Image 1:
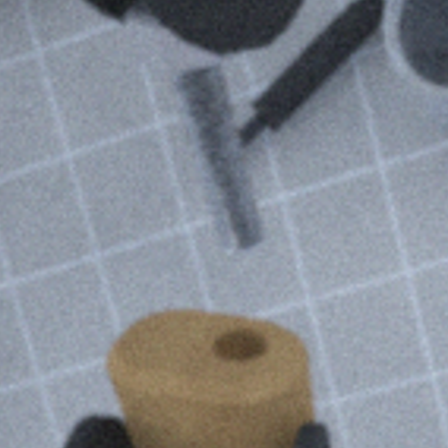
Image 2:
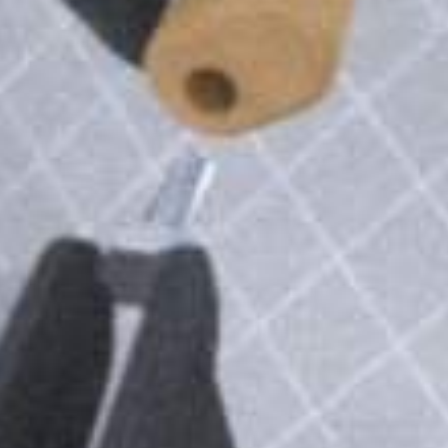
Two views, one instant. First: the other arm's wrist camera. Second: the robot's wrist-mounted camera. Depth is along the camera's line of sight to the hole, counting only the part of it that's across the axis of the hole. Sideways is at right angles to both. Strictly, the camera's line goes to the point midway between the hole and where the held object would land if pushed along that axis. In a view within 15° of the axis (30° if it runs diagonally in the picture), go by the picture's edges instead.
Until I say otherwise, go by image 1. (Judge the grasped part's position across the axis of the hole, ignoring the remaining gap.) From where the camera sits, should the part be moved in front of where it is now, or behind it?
in front
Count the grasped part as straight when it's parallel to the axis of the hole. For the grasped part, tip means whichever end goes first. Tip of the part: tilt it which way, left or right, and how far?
5° to the left
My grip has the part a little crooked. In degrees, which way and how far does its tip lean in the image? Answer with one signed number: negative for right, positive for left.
-5°
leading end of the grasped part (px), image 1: (243, 241)
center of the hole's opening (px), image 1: (241, 344)
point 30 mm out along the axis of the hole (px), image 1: (187, 66)
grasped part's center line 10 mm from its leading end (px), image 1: (218, 152)
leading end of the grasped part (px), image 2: (195, 168)
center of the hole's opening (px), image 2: (210, 92)
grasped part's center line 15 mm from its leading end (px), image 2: (162, 235)
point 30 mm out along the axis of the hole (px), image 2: (149, 245)
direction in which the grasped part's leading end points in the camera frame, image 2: [0.05, -0.62, 0.78]
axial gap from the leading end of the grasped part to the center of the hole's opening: 0.0117 m
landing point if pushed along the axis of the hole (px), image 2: (216, 115)
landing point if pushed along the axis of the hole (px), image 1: (258, 332)
